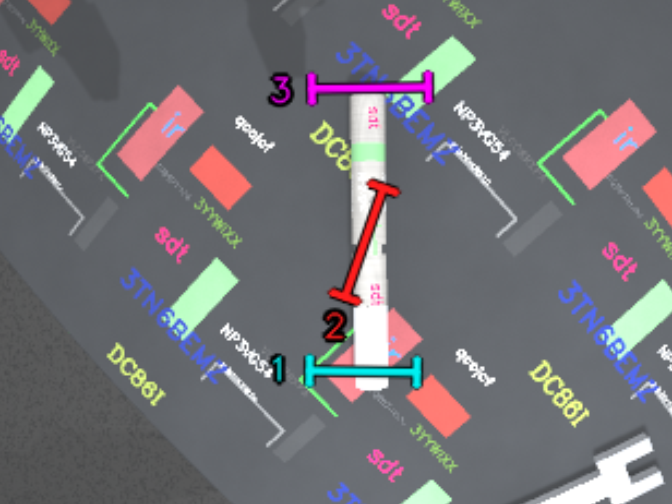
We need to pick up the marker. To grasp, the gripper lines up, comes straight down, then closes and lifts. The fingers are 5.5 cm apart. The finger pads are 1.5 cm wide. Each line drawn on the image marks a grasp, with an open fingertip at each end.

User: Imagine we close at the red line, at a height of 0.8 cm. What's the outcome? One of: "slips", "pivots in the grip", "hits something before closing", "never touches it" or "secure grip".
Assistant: hits something before closing
